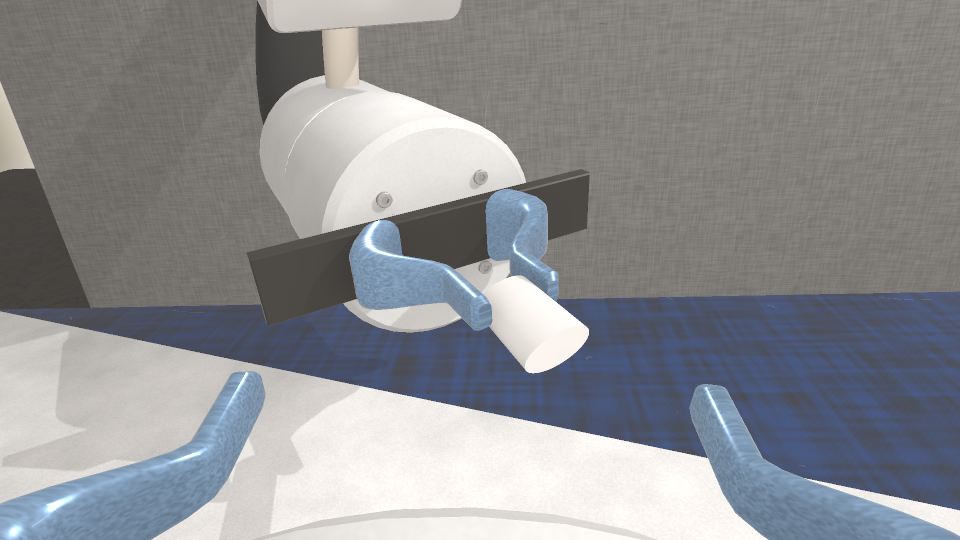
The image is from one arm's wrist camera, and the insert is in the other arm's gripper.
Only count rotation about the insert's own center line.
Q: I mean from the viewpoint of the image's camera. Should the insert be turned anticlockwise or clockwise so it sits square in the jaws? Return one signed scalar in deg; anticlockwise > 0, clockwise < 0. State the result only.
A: -19
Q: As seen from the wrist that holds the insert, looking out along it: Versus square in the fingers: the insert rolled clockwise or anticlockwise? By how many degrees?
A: Clockwise, 19 deg
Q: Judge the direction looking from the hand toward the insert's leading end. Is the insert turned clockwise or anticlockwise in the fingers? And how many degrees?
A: Clockwise, 19 deg
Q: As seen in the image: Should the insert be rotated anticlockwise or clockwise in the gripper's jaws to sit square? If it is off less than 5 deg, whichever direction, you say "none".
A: Clockwise
